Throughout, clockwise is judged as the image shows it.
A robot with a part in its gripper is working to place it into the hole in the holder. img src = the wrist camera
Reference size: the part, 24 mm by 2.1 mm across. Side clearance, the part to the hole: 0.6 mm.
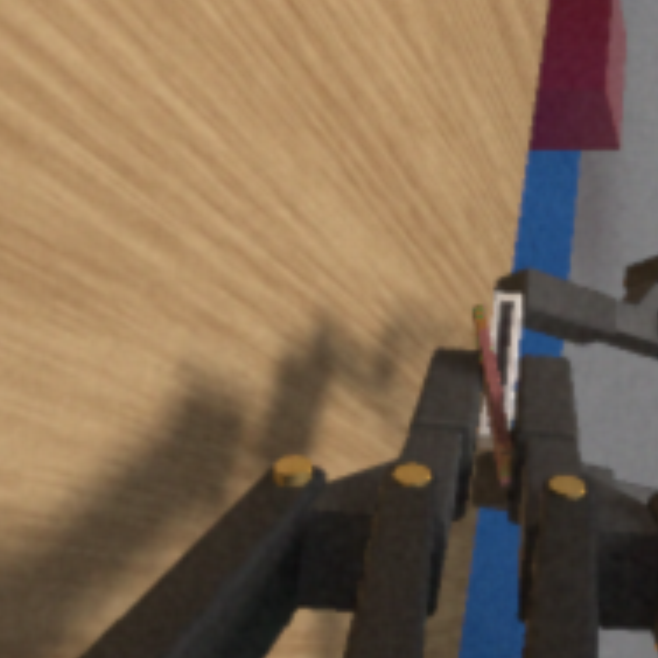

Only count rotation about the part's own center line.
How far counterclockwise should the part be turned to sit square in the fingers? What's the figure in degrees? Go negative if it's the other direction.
-19
